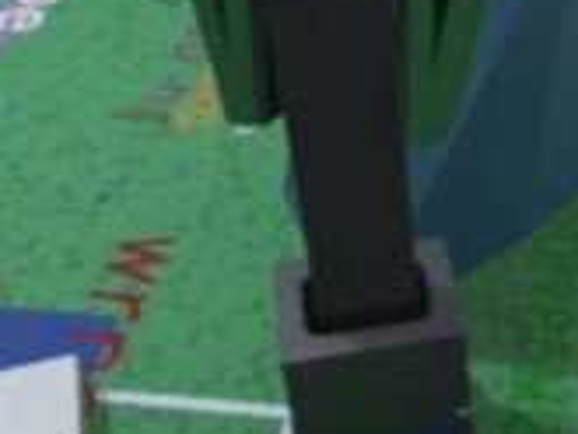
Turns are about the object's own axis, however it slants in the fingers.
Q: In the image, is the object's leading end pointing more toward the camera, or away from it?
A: away
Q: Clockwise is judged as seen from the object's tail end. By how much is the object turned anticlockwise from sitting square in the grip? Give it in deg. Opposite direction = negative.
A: 23
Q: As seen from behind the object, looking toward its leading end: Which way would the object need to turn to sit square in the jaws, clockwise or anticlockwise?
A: clockwise
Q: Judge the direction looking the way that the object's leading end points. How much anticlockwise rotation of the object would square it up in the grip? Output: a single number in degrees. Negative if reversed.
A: -23
